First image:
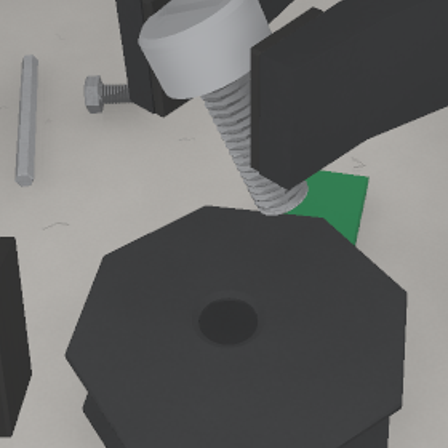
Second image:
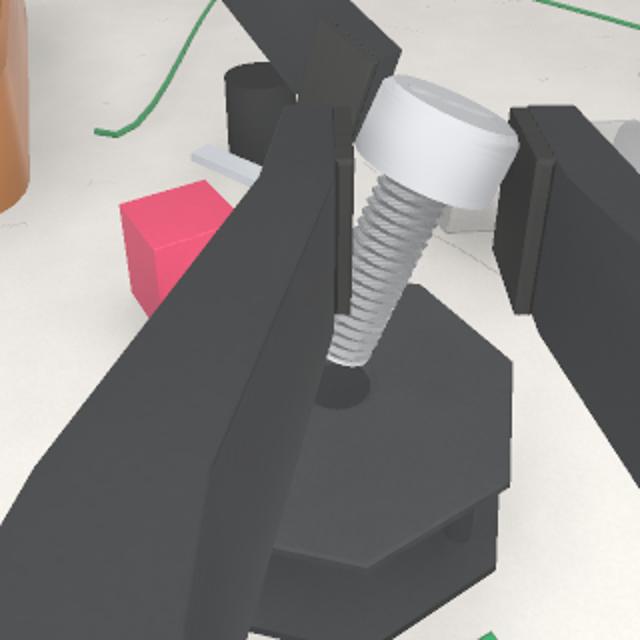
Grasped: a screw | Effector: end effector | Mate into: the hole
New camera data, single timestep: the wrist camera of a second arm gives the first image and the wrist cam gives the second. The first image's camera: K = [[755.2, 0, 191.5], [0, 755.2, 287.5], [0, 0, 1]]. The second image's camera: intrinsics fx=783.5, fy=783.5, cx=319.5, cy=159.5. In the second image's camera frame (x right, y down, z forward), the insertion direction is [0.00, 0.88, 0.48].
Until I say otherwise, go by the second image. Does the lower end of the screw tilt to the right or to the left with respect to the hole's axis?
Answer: left
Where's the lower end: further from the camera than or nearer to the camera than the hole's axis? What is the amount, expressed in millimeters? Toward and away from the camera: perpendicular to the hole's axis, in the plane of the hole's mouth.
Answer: 14.8 mm nearer
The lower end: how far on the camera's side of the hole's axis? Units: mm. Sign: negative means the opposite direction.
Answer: 14.8
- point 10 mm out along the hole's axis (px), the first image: x=226, y=284
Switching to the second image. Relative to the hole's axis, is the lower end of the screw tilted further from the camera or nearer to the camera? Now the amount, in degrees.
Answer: 10 deg nearer
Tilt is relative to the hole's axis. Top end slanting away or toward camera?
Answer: away
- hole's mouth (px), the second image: x=336, y=380
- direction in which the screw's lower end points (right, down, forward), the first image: [0.44, 0.70, 0.57]
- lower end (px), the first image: x=283, y=198
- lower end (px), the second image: x=336, y=345
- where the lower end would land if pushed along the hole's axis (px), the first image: x=279, y=275
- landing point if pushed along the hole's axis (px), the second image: x=335, y=450
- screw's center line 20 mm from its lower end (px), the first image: x=238, y=105
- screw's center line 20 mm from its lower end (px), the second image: x=396, y=224
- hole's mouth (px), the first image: x=228, y=318
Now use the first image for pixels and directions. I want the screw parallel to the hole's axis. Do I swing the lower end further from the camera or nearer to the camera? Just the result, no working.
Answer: further
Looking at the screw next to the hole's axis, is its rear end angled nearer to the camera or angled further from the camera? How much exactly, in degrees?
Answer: 9 deg further
